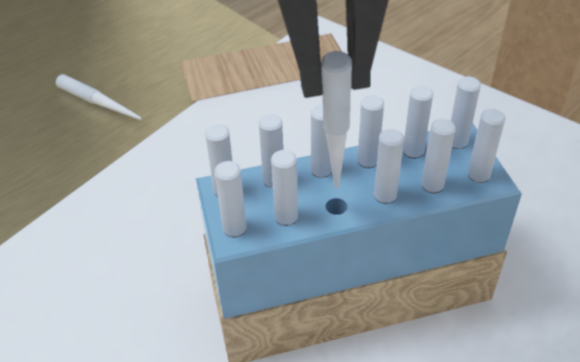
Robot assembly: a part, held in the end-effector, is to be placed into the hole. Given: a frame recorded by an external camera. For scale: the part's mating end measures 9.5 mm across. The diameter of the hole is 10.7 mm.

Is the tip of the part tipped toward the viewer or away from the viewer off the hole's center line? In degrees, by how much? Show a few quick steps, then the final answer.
If it were straight, the part would be seen about 42° from end-on
It's seen about 32° from end-on
Its tail end leans 42 - 32 = 10° toward the viewer, so its tip points away from the viewer
Answer: 10 degrees away
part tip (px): [336, 187]
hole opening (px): [336, 206]
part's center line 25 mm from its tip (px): [336, 156]
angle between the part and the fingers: 10 degrees
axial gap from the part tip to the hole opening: 13.5 mm
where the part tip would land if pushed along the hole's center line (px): [336, 206]
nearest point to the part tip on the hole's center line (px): [337, 187]
